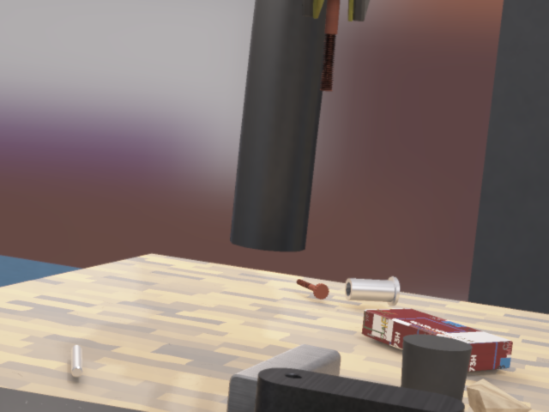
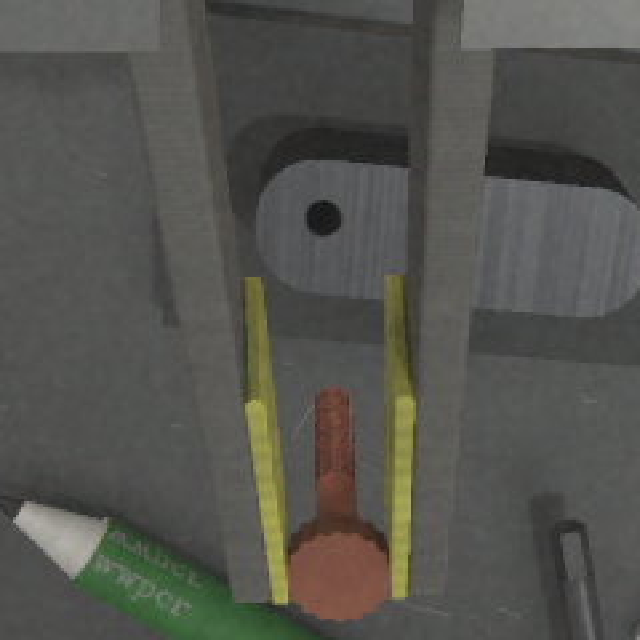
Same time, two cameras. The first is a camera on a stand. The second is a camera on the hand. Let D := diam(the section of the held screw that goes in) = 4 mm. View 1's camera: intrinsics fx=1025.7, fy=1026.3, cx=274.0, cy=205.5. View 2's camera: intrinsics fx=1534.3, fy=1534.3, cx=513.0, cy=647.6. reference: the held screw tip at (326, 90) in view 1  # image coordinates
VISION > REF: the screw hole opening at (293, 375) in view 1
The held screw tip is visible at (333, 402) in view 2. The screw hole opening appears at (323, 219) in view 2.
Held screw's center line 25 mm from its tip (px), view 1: (333, 7)
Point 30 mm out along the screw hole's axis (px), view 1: (303, 279)
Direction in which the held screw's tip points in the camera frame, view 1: [-0.07, 0.98, 0.19]
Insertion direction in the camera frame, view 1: [-0.10, 0.99, 0.09]
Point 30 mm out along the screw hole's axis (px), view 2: (326, 279)
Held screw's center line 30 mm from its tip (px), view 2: (338, 563)
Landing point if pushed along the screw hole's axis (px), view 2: (323, 184)
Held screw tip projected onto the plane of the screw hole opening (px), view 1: (296, 372)
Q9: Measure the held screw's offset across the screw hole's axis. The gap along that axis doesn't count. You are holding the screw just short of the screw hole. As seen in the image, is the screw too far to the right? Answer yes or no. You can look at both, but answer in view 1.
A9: Yes
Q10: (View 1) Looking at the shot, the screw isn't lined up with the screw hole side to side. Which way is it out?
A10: Right
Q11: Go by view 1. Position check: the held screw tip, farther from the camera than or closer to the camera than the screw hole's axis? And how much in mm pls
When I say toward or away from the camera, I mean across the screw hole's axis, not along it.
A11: Farther, 5.2 mm
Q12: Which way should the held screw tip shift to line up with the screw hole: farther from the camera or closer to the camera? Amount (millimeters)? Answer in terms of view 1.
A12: Closer, 5.2 mm
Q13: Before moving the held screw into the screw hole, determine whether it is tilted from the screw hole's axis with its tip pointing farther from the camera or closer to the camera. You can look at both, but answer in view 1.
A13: Farther
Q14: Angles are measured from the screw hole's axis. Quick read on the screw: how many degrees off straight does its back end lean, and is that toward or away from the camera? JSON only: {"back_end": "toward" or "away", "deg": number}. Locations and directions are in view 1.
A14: {"back_end": "toward", "deg": 6}
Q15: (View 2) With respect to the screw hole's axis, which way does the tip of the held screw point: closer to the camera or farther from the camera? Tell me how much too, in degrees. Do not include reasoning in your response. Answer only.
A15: Closer, 6°
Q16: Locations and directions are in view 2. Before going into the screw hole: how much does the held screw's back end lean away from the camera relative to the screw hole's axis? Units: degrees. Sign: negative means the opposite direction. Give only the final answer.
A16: +6
